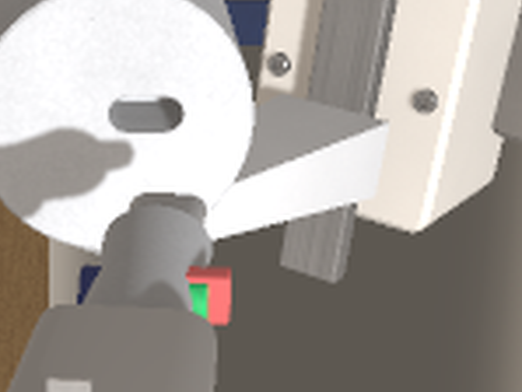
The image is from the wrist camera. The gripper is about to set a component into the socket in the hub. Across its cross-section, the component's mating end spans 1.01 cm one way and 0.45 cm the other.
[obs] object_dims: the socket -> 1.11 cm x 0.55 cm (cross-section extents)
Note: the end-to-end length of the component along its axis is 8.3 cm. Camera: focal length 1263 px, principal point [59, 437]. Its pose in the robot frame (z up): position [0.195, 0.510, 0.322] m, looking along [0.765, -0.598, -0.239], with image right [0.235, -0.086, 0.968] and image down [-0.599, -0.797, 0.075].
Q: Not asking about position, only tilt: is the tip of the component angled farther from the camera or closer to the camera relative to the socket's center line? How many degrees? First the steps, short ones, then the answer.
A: Tip at [168, 208]
30 mm back along its center line: [137, 313]
If it were straight, that would be at [187, 331]
The difference has a component of 22.3 px closer to the camera
At about 7.69 px/mm, that's 22.3 / 7.69 = 2.9 mm
Its rear end leans asin(2.9 / 30) = 6° that way, so its tip points farther from the camera
=> 6 deg farther
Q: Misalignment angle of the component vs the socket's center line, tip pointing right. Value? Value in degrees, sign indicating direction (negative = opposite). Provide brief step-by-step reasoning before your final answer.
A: Tip at [168, 208]
30 mm back along its center line: [137, 313]
If it were straight, that would be at [187, 331]
The difference has a component of 46.6 px left
At about 9.09 px/mm, that's 46.6 / 9.09 = 5.1 mm
Its rear end leans asin(5.1 / 30) = 10° that way, so its tip points right
=> 10
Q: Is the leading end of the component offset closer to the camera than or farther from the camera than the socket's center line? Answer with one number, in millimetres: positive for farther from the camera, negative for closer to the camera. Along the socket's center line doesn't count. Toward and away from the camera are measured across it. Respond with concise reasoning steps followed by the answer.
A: Tip at [168, 208], socket at [145, 115]
Gap along the axis ≈ 28.7 mm
Pushed straight in, it lands at [155, 120]
Its miss has a component of 6.7 px farther from the camera
Scale that way ≈ 6.4 px/mm
Offset = 6.7 / 6.4 = 1.0 mm
=> 1.0
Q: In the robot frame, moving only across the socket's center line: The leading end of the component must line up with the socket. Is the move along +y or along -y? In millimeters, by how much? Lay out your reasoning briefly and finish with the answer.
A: Move right ≈ -1.2 mm, along [0.24, 0.09, 0.97]
Move farther from the camera ≈ -1.0 mm, along [0.02, -1.00, 0.09]
y: -1.2 × 0.09 + -1.0 × -1.0 = 0.9 mm
=> 0.9 mm +y
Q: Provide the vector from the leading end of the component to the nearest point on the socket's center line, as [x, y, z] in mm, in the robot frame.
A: [-0.3, 0.9, -1.3]
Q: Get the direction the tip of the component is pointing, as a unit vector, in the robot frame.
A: [1.00, -0.08, -0.06]
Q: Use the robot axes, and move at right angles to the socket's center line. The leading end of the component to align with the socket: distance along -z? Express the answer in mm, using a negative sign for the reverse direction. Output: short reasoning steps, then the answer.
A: Move right ≈ -1.2 mm, along [0.24, 0.09, 0.97]
Move farther from the camera ≈ -1.0 mm, along [0.02, -1.00, 0.09]
z: -1.2 × 0.97 + -1.0 × 0.09 = -1.3 mm
=> 1.3
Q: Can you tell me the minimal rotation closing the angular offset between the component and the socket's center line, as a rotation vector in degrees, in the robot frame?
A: [1, 10, 4]
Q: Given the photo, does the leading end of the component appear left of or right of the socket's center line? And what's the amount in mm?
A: 1.2 mm right
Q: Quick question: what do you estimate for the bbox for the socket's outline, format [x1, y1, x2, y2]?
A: [108, 97, 183, 132]
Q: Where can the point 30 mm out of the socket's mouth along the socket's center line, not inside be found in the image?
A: [158, 207]
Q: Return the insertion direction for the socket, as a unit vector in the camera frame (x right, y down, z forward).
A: [0.00, -0.60, 0.80]
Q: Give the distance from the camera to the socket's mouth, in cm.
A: 19.3 cm
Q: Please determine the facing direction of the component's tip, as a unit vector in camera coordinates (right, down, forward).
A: [0.19, -0.54, 0.82]
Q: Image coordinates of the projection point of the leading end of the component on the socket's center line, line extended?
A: [158, 202]
